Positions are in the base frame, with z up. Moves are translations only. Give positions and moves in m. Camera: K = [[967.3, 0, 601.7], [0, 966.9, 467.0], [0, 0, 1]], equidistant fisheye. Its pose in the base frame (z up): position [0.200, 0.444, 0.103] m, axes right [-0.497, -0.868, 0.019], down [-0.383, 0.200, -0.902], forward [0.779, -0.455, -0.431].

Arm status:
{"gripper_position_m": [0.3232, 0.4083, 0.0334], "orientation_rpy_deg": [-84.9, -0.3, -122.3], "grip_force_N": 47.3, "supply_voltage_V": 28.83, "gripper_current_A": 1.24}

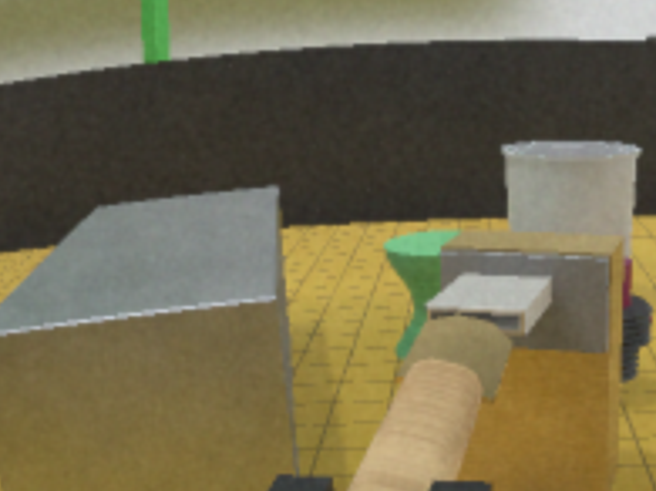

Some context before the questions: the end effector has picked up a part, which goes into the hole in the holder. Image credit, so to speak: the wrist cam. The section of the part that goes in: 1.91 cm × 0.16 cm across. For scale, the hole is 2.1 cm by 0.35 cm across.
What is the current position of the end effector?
[0.3232, 0.4083, 0.0334]
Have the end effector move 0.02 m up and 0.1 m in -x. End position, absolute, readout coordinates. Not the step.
[0.2232, 0.4083, 0.0534]
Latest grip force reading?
47.3 N
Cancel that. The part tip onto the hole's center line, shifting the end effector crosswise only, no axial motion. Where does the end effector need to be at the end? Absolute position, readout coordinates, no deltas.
[0.3243, 0.4096, 0.0316]
